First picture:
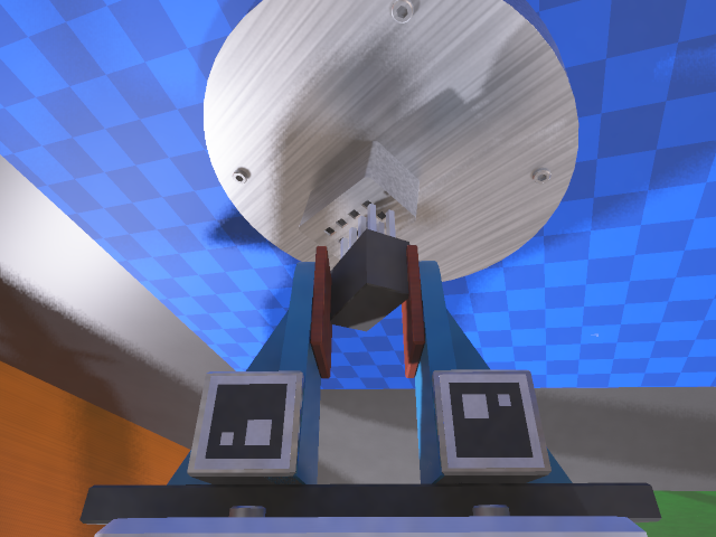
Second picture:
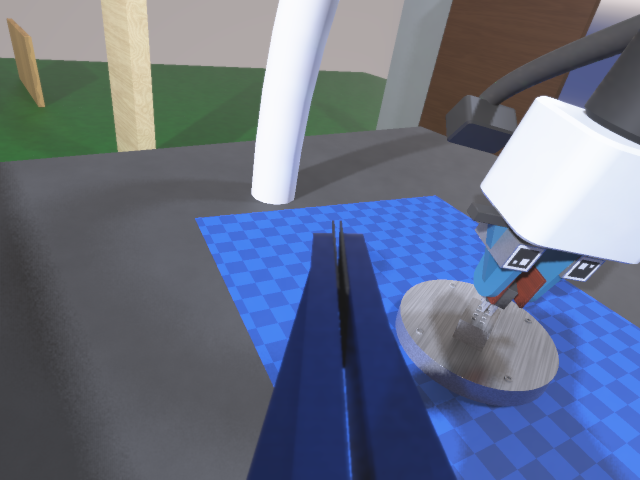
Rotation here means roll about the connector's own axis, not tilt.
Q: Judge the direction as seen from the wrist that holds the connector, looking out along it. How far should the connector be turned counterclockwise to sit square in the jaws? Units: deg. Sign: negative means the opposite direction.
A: 28
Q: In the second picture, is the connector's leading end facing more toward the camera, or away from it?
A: away
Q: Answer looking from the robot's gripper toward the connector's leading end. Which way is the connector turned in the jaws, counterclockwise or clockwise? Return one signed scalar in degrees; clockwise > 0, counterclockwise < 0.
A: 28
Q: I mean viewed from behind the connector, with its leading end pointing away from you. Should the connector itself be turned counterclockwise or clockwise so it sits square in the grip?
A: counterclockwise
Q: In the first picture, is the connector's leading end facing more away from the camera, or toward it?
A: away
